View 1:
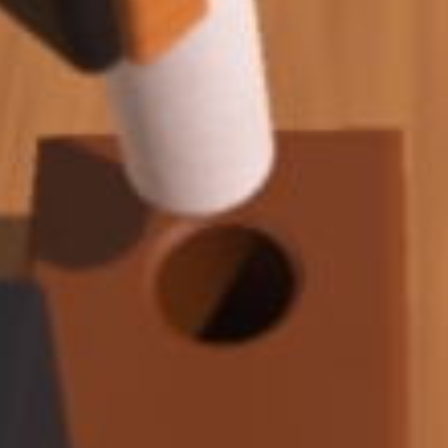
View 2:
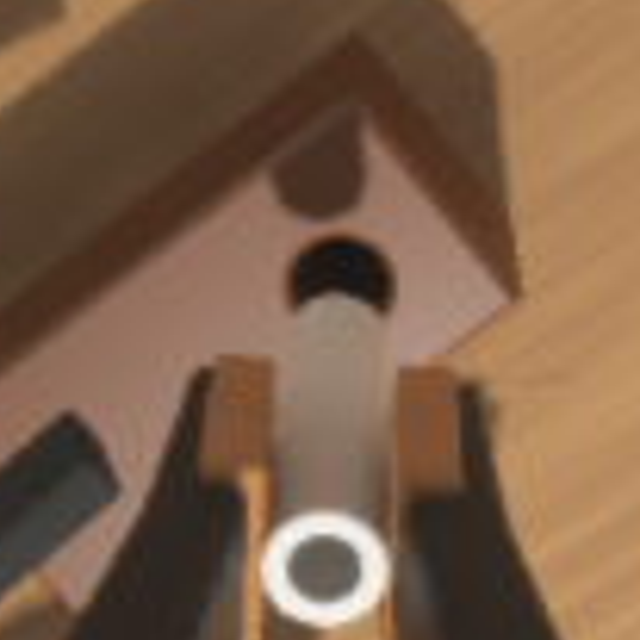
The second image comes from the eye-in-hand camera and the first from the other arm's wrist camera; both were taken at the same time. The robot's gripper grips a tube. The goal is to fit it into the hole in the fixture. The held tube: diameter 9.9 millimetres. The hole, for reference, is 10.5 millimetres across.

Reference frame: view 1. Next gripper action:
It's lined up and straight, so push it straight in.
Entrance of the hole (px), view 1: [223, 277]
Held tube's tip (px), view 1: [198, 152]
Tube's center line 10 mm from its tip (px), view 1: [180, 57]
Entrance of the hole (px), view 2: [339, 286]
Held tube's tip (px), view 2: [336, 342]
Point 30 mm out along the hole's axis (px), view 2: [333, 398]
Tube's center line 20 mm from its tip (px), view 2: [332, 424]
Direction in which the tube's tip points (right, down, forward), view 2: [-0.01, -0.37, 0.93]
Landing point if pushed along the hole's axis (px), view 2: [339, 286]
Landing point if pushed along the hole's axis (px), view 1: [223, 277]
